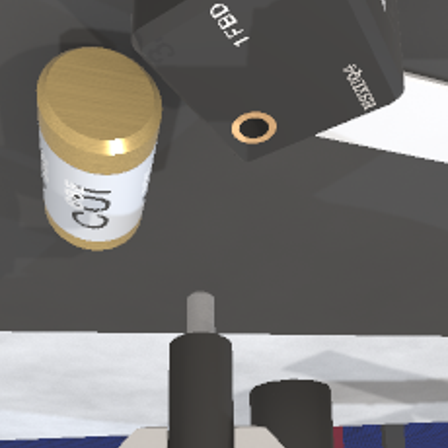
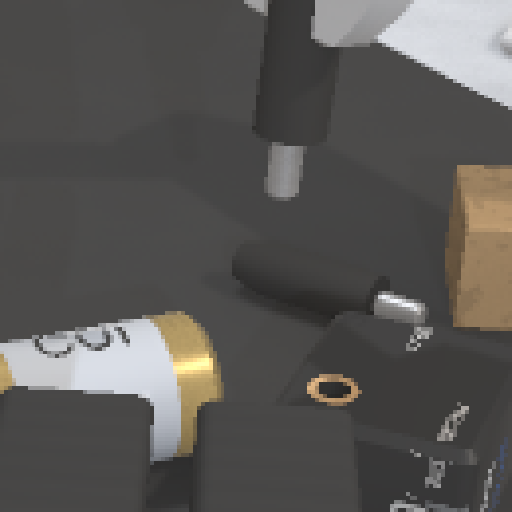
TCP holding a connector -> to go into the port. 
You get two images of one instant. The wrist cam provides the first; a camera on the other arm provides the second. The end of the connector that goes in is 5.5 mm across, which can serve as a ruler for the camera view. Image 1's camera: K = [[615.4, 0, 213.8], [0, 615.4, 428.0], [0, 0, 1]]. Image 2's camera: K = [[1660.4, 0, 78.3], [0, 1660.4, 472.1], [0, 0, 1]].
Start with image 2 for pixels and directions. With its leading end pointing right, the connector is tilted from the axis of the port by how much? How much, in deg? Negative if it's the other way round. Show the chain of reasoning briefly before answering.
Leading end at [281, 195]
30 mm back along its center line: [306, 16]
If it were straight, that would be at [292, 19]
The difference has a component of 13.2 px right
At about 6.44 px/mm, that's 13.2 / 6.44 = 2.0 mm
Its rear end leans asin(2.0 / 30) = 4° that way, so its leading end points left
Answer: -4

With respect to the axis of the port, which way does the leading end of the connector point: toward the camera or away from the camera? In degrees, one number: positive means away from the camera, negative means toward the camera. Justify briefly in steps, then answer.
If it were straight, the connector would be seen about 65° from end-on
It's seen about 68° from end-on
Its rear end leans 68 - 65 = 3° away from the camera, so its leading end points toward the camera
Answer: -3

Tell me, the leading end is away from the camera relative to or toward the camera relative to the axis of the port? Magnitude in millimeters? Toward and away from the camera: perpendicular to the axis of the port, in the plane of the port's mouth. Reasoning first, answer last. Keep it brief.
Image 2: leading end at [281, 195], port at [333, 389]
Image 1: leading end at [200, 296], port at [254, 128]
Let g be the gap along the axis, d the offset away from image 2's camera, and s the offset to the right in image 2
s ≈ -11.4 mm
In image 2 it looks 31.4 mm out along the axis: 0.85 g + 0.53 d + 0.01 s = 31.4
In image 1 it looks 29.5 mm out along the axis: 0.78 g - 0.44 d - 0.44 s = 29.5
Solving: g = 34.1 mm, d = 4.8 mm
Answer: Away, 4.8 mm

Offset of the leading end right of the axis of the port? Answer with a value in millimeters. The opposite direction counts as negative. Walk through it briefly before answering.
Leading end at [281, 195], port at [333, 389]
Gap along the axis ≈ 34.1 mm
Pushed straight in, it lands at [269, 370]
Its miss has a component of 65.1 px left
Scale that way ≈ 5.72 px/mm
Offset = 65.1 / 5.72 = 11.4 mm
Answer: -11.4
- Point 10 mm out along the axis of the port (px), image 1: [255, 171]
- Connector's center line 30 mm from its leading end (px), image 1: [201, 440]
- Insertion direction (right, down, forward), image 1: [-0.01, -0.98, 0.22]
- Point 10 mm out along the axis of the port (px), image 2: [338, 339]
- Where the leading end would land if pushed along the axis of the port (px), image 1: [200, 146]

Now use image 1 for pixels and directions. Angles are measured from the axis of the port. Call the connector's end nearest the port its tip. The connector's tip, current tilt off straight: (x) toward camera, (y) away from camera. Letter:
y

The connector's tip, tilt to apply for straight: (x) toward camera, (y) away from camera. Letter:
x
